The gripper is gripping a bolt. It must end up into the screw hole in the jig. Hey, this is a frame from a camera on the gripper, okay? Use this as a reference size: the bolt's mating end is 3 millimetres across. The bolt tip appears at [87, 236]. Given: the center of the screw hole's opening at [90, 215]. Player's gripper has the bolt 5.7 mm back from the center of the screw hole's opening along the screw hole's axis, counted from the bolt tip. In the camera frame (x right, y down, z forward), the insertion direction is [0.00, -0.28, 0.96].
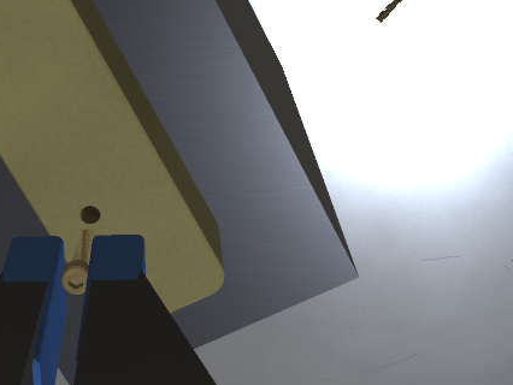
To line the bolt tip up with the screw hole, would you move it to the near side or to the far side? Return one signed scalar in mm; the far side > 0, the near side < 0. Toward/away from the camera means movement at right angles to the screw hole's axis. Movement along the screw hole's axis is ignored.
-1
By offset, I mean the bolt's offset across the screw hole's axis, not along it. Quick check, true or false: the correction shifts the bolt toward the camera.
True
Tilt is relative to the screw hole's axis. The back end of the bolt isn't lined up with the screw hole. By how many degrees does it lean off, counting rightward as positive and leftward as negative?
-2°
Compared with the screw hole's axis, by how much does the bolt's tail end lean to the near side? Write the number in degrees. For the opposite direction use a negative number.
11
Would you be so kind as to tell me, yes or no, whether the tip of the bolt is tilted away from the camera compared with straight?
Yes
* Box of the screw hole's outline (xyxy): [80, 205, 100, 224]
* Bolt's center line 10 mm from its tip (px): [81, 258]
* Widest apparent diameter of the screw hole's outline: 20 px
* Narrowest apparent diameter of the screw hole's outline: 18 px
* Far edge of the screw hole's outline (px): [88, 223]
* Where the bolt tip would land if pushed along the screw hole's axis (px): [90, 219]
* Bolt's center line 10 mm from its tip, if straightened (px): [83, 269]
